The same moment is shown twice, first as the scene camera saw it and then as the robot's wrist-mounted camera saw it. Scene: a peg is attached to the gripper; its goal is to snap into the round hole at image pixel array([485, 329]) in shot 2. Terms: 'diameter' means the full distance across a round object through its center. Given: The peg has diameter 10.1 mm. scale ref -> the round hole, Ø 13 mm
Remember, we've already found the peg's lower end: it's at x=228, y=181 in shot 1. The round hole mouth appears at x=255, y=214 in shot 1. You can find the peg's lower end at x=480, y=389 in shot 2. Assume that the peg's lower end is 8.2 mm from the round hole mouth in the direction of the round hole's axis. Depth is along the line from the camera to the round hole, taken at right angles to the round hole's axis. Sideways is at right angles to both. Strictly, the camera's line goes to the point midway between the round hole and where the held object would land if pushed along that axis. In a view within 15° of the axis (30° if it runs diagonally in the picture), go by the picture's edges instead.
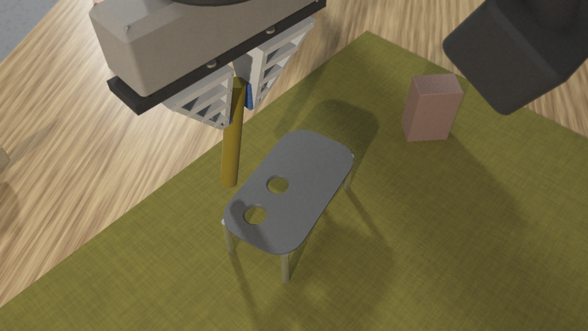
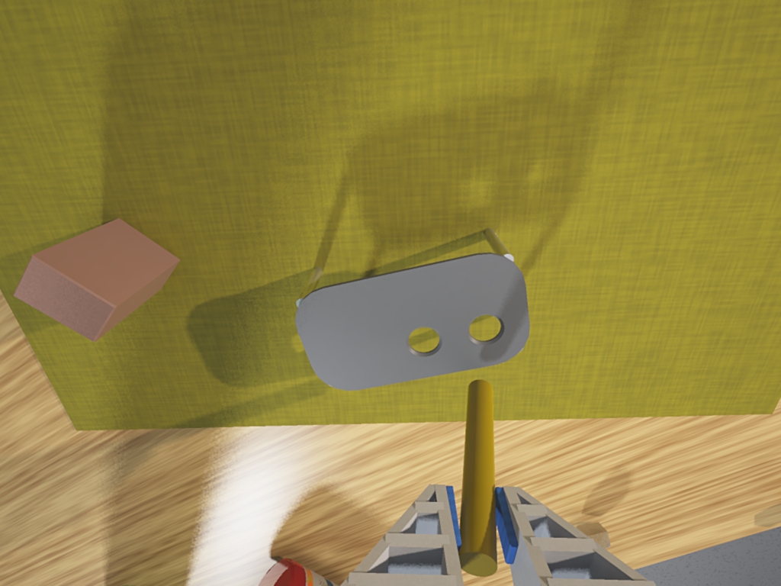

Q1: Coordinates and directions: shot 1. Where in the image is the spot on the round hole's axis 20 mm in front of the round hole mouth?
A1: x=253, y=194

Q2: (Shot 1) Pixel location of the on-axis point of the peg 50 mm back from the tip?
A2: x=233, y=114

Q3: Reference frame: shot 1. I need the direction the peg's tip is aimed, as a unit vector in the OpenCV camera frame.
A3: [-0.14, 0.73, 0.67]

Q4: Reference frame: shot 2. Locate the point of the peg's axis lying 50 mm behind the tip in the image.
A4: x=478, y=495

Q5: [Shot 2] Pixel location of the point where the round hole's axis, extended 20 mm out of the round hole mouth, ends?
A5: x=496, y=358

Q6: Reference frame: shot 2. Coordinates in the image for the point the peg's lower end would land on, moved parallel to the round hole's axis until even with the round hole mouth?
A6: x=476, y=376

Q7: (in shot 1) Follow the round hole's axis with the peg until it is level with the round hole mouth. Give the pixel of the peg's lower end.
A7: x=230, y=189

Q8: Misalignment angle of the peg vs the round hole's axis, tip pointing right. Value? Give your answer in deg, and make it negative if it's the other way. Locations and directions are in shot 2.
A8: 11

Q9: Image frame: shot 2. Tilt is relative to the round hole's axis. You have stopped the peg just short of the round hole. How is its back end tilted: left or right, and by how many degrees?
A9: Left, 11°

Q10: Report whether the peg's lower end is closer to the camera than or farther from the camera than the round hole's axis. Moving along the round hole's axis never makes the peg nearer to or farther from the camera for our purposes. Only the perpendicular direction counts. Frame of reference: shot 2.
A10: Farther

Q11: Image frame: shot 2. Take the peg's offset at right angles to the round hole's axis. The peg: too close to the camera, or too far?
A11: Too far

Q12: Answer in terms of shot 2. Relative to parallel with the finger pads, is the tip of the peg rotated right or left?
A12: Right

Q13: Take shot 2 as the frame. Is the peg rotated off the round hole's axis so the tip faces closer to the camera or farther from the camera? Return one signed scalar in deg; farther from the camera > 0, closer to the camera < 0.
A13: 4

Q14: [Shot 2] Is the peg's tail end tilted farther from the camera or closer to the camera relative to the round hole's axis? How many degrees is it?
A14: Closer, 4°

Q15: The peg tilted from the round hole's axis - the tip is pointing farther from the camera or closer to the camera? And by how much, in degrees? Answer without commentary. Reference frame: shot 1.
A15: Closer, 6°

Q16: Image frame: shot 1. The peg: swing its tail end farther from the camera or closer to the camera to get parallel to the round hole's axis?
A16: Closer
